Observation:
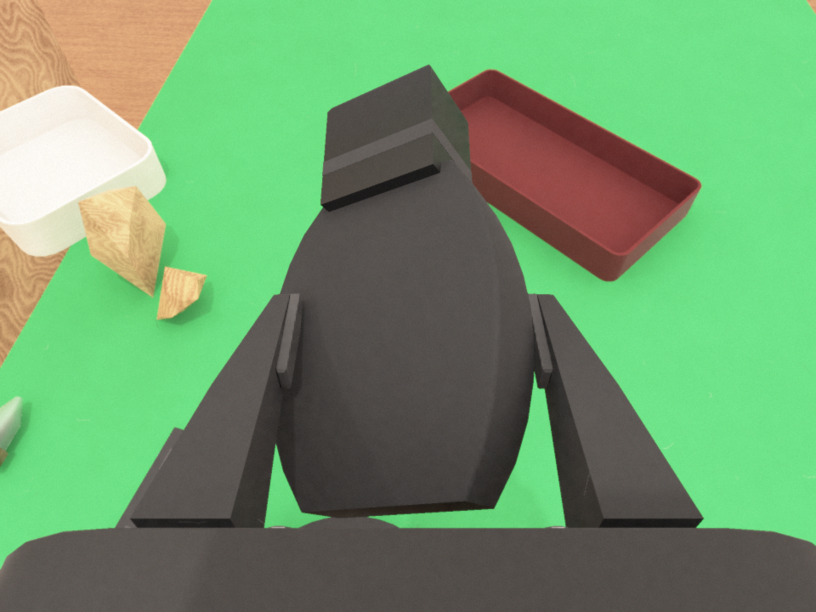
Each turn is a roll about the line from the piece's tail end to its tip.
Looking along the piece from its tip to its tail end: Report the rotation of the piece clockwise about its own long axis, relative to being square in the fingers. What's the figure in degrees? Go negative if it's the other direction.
30

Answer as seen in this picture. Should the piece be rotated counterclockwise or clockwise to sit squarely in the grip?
clockwise

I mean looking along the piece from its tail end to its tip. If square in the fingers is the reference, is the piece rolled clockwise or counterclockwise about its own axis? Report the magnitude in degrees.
30 degrees counterclockwise
